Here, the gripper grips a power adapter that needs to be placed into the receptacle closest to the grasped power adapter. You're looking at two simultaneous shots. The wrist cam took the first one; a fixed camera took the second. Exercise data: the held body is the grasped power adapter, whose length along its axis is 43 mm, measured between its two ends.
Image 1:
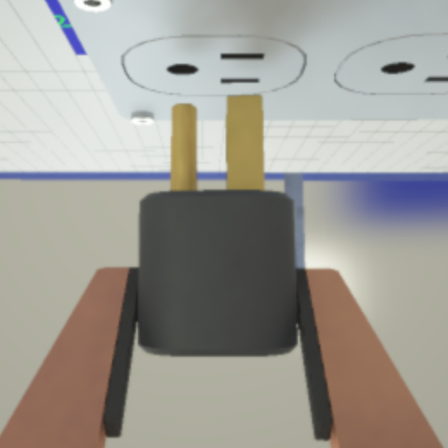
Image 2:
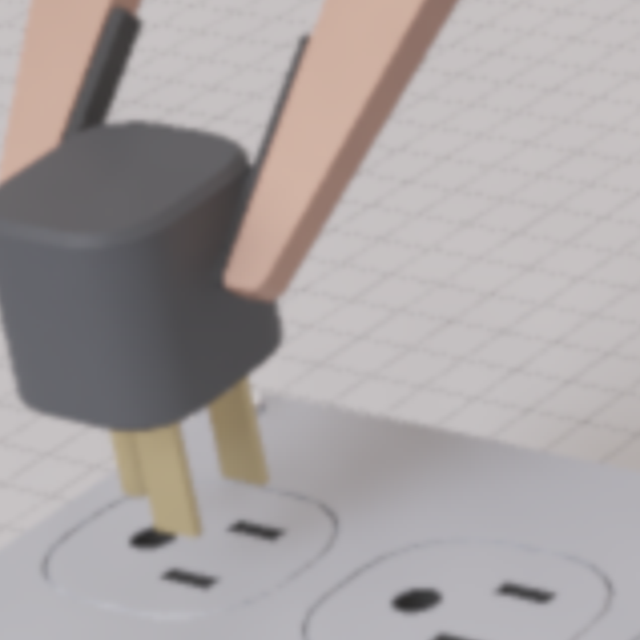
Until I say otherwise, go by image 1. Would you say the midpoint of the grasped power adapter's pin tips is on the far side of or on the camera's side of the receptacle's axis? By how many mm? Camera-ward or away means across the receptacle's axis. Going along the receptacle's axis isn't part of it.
Far side, 0.6 mm

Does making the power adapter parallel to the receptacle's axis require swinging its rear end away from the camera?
No

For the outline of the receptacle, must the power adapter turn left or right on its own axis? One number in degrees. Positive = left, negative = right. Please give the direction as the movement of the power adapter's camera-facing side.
0
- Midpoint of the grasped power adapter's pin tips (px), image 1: (215, 105)
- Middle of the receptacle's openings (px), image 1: (213, 69)
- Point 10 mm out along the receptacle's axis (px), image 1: (213, 120)
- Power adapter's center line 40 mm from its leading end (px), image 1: (217, 326)
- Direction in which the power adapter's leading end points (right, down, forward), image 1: [0.00, -0.99, 0.17]
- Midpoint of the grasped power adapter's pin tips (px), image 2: (180, 499)
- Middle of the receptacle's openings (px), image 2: (190, 546)
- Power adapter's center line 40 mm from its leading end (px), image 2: (116, 201)
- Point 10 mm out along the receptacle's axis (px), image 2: (176, 473)
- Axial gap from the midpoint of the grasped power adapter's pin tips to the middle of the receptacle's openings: 6.8 mm
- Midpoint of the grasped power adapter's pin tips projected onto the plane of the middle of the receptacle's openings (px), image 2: (189, 549)
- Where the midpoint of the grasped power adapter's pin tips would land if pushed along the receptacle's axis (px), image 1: (215, 70)

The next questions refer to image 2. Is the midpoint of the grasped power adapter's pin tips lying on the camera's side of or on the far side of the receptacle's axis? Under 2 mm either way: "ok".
ok
